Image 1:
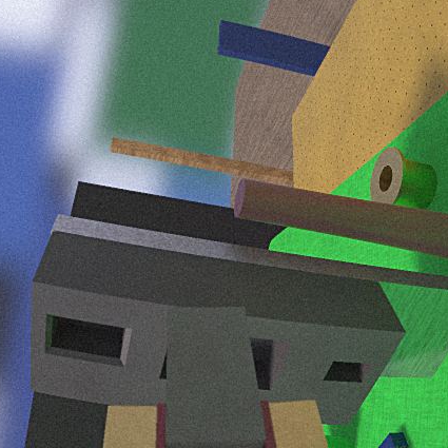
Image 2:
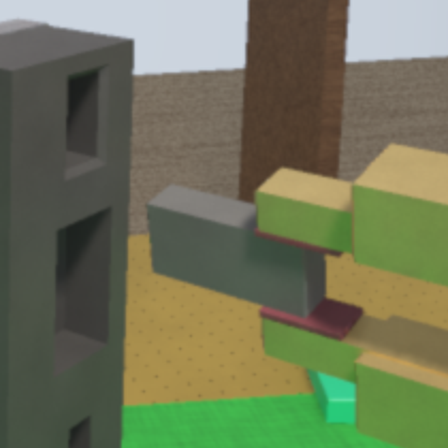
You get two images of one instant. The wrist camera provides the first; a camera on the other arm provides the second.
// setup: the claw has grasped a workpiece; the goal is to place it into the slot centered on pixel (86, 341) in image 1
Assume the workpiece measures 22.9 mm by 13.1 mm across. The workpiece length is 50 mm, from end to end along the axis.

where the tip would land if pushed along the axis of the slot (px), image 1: (204, 303)
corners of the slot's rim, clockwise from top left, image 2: (71, 81), (105, 71), (102, 159), (69, 171)
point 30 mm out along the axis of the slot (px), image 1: (73, 408)
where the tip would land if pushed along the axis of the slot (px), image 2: (134, 220)
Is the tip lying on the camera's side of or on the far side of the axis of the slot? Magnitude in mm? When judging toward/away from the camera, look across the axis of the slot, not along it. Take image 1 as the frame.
21.7 mm to the camera's side
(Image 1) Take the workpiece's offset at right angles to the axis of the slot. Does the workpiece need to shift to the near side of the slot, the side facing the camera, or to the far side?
far
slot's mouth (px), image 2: (87, 121)
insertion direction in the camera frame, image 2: [-0.79, -0.12, 0.60]
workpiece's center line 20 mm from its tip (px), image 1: (208, 369)
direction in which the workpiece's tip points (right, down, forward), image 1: [-0.01, -0.45, 0.89]
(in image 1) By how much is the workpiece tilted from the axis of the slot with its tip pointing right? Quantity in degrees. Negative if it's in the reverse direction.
0
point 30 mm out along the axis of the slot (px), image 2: (180, 141)
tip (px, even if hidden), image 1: (205, 321)
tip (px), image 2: (160, 227)
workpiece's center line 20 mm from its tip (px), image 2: (219, 244)
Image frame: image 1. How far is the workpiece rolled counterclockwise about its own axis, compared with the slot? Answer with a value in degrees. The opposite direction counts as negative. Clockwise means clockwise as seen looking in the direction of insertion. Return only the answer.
+12
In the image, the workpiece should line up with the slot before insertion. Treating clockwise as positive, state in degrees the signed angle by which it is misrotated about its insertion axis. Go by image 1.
-12°
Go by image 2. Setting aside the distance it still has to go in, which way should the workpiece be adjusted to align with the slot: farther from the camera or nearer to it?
Nearer
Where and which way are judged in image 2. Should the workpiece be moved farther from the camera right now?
No
